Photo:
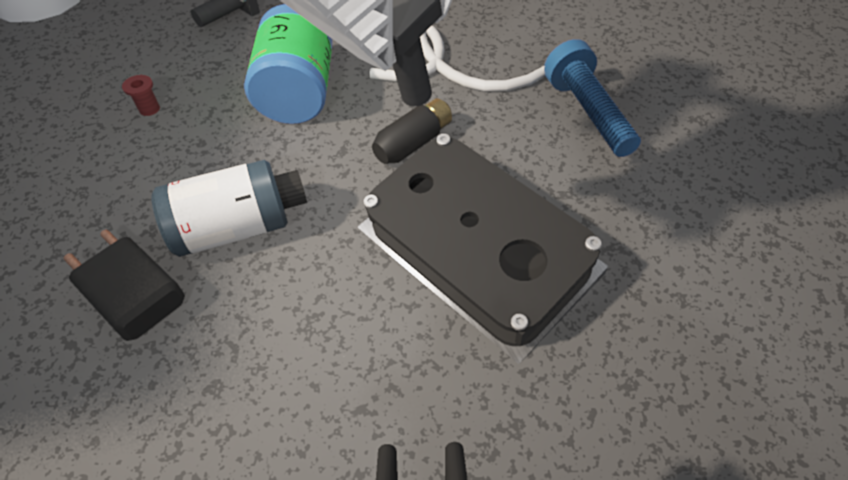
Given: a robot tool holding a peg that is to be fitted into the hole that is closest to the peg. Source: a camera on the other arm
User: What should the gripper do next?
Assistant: Swing the peg's back end 5 degrees to the right and 4 degrees away from the viewer, pivoting on its leading end. Shift the peg 4 mm to the left and 3 mm away from the viewer. Then guide it straight in.
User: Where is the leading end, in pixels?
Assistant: [416, 94]
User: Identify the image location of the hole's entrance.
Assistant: [420, 182]
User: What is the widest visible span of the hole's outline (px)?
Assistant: 25 px
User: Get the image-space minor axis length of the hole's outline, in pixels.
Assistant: 20 px
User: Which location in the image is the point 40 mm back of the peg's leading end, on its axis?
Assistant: [396, 12]
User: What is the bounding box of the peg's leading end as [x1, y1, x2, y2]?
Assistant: [401, 82, 432, 106]
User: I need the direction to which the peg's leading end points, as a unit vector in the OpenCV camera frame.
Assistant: [0.15, 0.44, 0.89]
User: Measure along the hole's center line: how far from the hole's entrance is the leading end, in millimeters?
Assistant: 62 mm
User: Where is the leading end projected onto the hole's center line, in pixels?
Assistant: [406, 89]
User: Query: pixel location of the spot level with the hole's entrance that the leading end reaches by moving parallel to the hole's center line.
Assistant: [429, 187]
